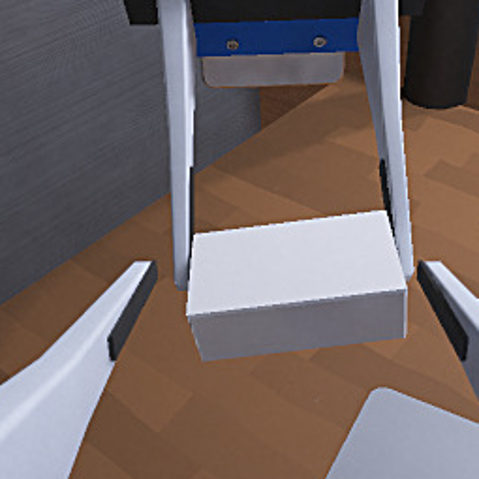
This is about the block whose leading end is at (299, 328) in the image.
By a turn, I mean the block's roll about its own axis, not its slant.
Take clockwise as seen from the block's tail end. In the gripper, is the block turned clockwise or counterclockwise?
Clockwise

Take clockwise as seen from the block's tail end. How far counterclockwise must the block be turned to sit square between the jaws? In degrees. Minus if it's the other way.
6

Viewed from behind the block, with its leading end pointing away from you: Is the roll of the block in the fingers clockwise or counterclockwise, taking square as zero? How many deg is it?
Clockwise, 6 degrees
